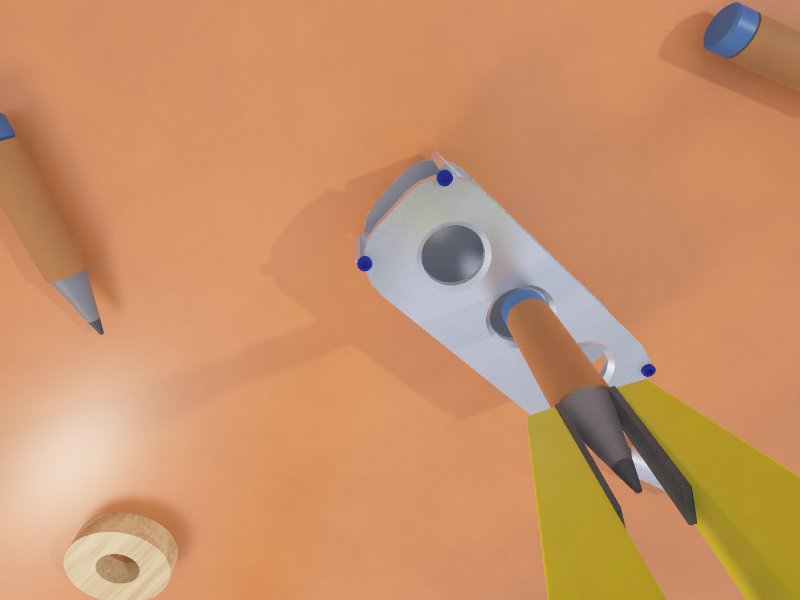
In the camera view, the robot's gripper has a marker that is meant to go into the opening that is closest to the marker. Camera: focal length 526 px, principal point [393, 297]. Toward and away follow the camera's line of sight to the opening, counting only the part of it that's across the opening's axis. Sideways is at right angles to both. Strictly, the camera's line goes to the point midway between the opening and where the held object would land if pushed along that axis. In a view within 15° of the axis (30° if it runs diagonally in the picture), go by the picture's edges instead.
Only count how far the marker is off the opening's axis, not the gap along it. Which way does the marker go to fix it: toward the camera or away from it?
Away from the camera, 4.3 mm.
